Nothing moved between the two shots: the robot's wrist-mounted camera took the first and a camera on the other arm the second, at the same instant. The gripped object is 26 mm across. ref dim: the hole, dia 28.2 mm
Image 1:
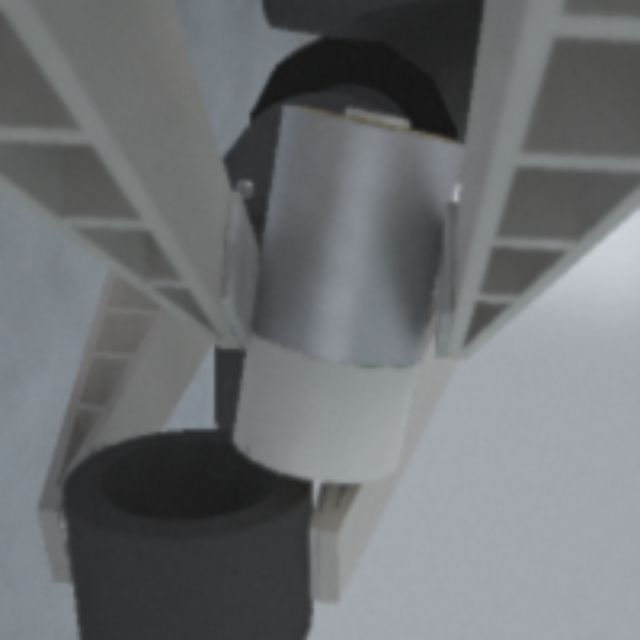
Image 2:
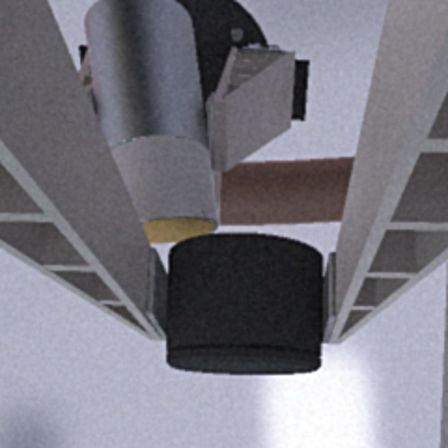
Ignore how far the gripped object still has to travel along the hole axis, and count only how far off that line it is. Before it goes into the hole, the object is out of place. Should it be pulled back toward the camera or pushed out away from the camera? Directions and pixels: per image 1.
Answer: Pushed out
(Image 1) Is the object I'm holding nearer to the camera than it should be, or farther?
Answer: It's nearer than it should be.
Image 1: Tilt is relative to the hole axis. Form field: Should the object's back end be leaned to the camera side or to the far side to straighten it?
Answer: The back end should be leaned 4° to the camera side.
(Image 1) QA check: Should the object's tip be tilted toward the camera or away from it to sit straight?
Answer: The tip should be tilted 4° away from the camera.
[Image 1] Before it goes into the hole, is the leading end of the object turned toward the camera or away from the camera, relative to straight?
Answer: toward
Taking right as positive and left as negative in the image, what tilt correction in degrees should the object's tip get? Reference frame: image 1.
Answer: 10°
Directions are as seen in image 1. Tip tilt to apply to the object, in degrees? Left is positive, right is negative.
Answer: -10°
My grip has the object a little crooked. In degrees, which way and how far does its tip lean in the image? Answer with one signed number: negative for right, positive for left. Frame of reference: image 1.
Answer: 10°
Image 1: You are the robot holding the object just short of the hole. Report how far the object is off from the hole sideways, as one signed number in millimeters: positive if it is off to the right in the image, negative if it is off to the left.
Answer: +20 mm
